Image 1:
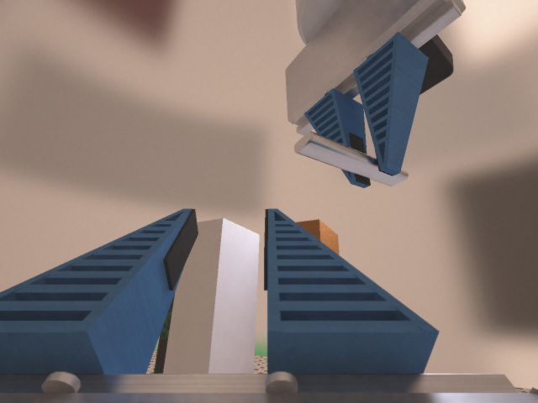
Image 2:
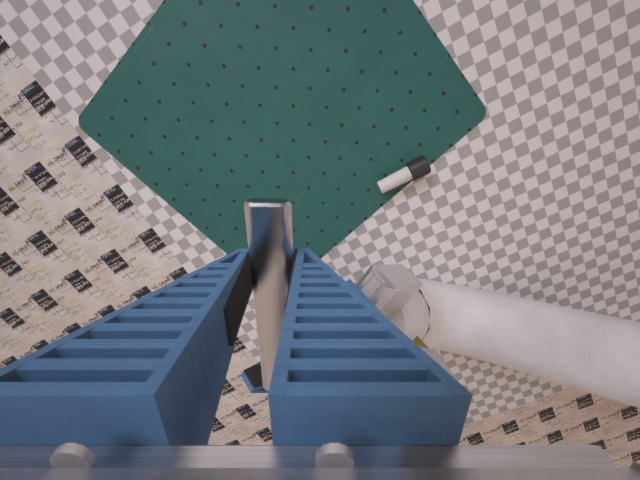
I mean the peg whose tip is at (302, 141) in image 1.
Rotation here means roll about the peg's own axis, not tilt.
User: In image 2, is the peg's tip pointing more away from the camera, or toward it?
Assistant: Away
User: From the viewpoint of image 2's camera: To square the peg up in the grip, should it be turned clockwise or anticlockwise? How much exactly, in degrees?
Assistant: 4.4° anticlockwise
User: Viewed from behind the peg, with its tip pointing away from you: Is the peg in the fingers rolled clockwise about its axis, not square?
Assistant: Yes
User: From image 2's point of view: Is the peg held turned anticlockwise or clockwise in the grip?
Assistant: Clockwise
